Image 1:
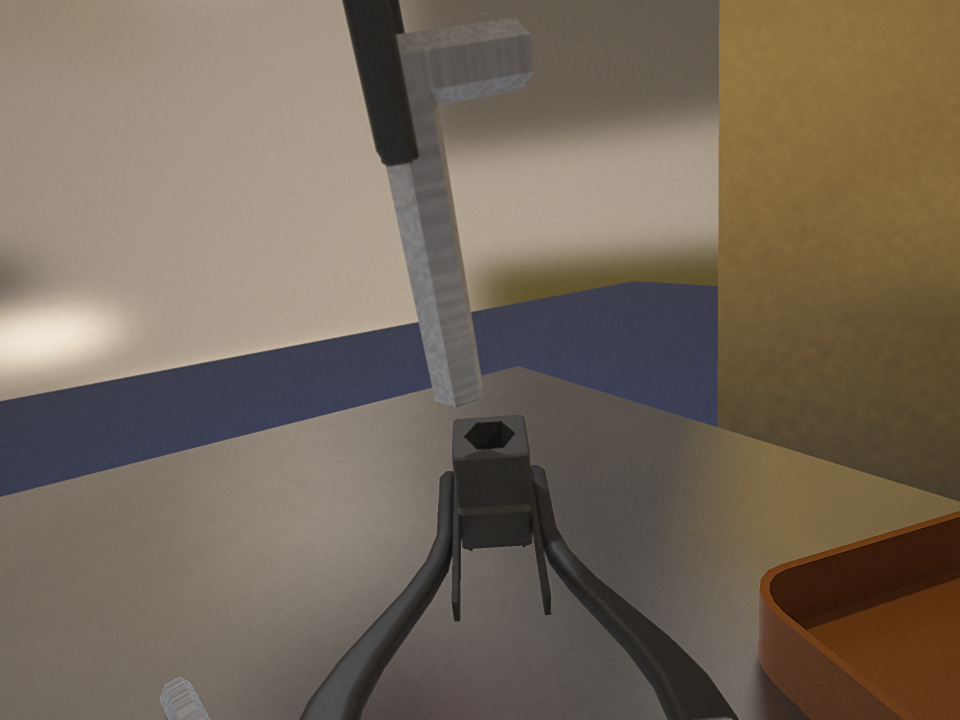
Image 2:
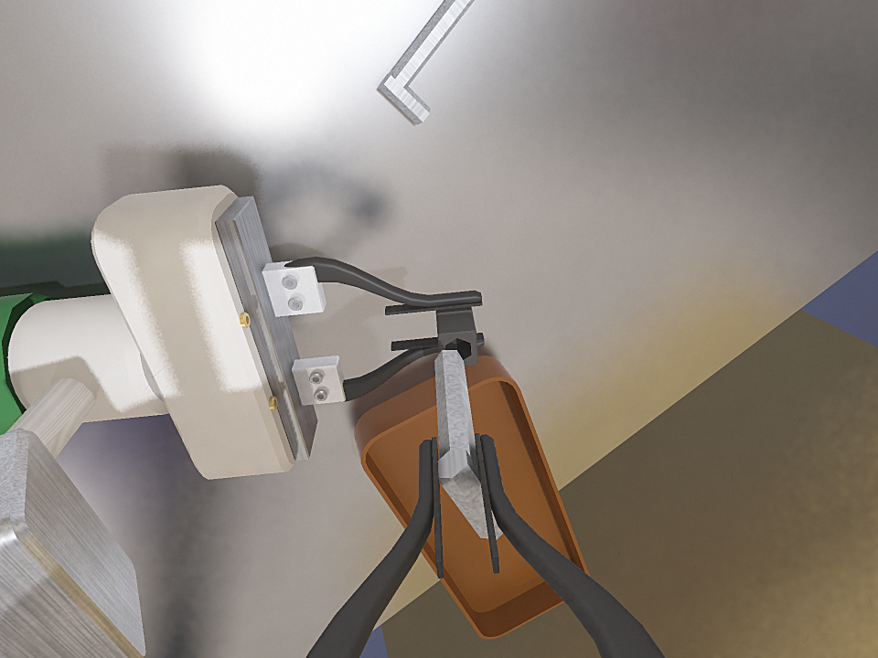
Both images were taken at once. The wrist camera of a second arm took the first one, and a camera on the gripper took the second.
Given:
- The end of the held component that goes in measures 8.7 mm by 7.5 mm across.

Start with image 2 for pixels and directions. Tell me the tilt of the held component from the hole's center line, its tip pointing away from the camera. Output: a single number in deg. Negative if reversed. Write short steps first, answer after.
Tip at (449, 360)
50 mm back along its center line: (460, 481)
If it were straight, that would be at (462, 492)
The difference has a component of 11.2 px towards the camera
At about 3.15 px/mm, that's 11.2 / 3.15 = 3.6 mm
Its rear end leans asin(3.6 / 50) = 4° that way, so its tip points away from the camera
Final answer: +4
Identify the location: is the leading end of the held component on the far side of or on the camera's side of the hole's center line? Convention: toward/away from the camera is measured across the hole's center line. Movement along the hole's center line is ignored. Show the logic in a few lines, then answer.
Image 2: tip at (449, 360), hole at (458, 350)
Image 1: tip at (459, 394), hole at (489, 434)
Let g be the gap along the axis, d the offset away from image 2's camera, and s the offset to the right in image 2
s ≈ -3.2 mm
In image 2 it looks 2.5 mm out along the axis: 0.57 g + 0.82 d + 0.01 s = 2.5
In image 1 it looks 7.0 mm out along the axis: 0.8 g + 0.01 d + 0.59 s = 7.0
Solving: g = 11.2 mm, d = -4.7 mm
Final answer: camera's side
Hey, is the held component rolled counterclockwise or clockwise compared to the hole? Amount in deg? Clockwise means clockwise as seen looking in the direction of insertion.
counterclockwise, 23 deg
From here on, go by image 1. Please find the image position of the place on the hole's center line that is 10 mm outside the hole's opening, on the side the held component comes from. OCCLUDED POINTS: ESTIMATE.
(486, 388)
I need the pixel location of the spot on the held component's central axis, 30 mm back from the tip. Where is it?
(427, 219)
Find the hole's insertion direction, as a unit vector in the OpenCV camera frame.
[0.07, 0.87, 0.48]
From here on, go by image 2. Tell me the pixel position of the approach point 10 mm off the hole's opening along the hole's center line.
(460, 368)
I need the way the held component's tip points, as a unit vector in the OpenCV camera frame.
[-0.03, -0.47, 0.88]
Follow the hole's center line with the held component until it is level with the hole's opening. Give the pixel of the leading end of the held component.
(446, 339)
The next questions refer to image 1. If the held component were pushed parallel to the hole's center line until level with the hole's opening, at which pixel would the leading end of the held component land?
(464, 447)
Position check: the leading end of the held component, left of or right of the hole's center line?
left
